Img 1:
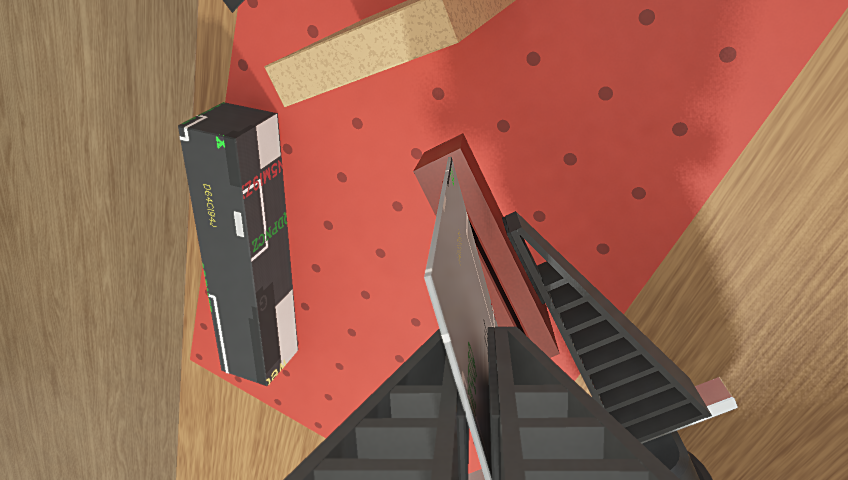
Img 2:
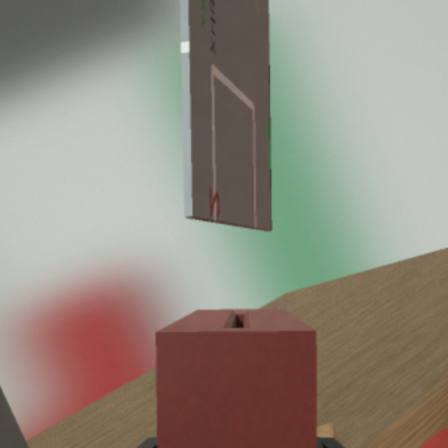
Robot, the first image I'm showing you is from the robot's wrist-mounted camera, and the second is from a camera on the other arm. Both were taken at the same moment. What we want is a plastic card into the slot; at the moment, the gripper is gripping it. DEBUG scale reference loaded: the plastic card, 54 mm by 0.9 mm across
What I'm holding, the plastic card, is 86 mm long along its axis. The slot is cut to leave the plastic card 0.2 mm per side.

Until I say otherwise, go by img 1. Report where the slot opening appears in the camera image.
(488,265)
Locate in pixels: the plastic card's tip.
(476,254)
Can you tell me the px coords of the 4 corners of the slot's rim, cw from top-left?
(446,185), (450,183), (528,341), (524,343)
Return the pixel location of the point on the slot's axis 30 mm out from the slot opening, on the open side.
(491,304)
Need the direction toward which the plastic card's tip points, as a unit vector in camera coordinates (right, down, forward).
[0.05, -0.30, 0.95]
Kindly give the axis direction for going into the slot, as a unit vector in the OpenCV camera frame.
[0.06, -0.27, 0.96]
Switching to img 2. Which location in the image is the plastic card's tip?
(237,226)
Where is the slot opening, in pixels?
(238,316)
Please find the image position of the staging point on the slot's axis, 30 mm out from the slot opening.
(236,85)
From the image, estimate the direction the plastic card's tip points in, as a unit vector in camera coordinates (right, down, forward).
[0.02, 1.00, 0.07]
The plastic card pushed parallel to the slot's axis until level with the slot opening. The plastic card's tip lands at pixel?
(238,314)
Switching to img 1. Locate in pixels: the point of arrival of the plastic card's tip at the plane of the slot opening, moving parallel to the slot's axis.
(476,241)
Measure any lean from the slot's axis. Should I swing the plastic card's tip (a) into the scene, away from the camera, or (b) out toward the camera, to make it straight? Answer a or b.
a
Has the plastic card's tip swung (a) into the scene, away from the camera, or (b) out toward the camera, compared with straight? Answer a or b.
b
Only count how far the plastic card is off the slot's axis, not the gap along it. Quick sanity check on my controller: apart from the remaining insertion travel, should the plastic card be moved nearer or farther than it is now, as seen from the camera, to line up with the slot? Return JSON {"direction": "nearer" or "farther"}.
{"direction": "farther"}
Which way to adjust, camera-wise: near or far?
Far.
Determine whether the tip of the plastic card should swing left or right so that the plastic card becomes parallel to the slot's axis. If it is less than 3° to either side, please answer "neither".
neither
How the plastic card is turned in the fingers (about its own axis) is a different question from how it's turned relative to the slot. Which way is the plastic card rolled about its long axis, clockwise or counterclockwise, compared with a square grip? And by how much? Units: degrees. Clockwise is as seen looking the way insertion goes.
13° counterclockwise
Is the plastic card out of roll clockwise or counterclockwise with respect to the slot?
clockwise
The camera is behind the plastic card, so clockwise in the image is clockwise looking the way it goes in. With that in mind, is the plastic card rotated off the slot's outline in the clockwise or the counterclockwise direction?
It's rotated off in the clockwise direction.
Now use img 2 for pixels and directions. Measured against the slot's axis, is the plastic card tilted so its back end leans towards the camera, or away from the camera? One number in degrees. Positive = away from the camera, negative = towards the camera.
-2
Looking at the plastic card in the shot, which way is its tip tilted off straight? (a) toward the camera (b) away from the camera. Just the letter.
b
